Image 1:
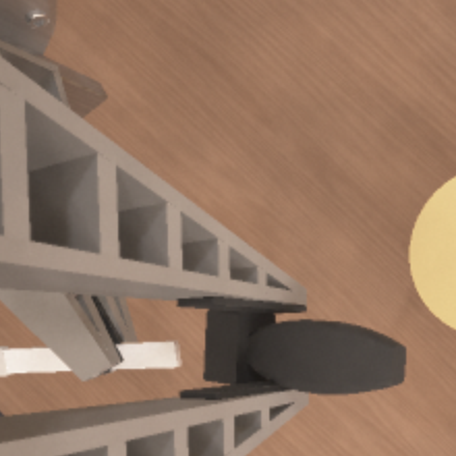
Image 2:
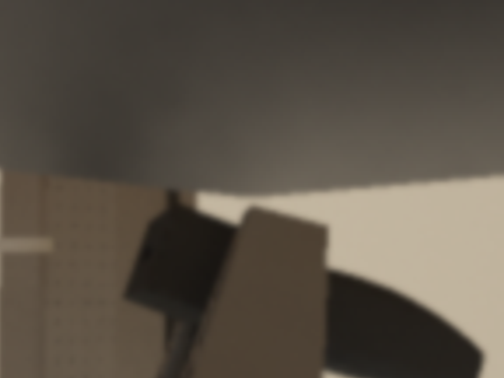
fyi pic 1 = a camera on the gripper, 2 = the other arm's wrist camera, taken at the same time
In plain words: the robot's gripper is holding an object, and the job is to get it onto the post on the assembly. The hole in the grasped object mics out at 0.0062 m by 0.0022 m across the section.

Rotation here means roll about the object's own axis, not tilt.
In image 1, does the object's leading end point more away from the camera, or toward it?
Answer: away
